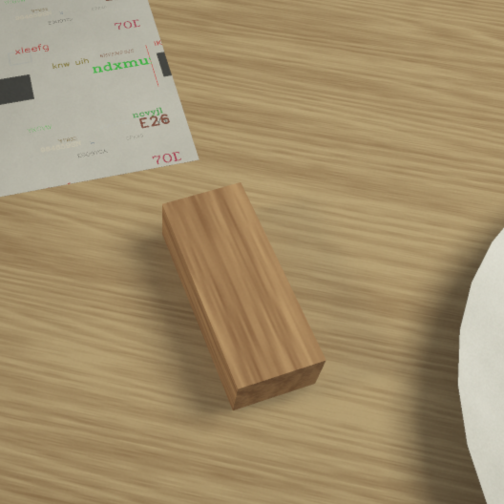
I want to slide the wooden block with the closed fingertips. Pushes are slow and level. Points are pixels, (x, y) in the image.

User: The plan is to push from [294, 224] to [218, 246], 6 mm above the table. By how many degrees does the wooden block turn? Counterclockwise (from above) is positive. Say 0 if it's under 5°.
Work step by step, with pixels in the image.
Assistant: In the image, it goes mostly left.
The center of mass is at [236, 291]. Projected to the push's height, it's at [235, 298].
The push's line passes above the center of mass.
Pushing left, above the center of mass, turns it counterclockwise.
Answer: 23
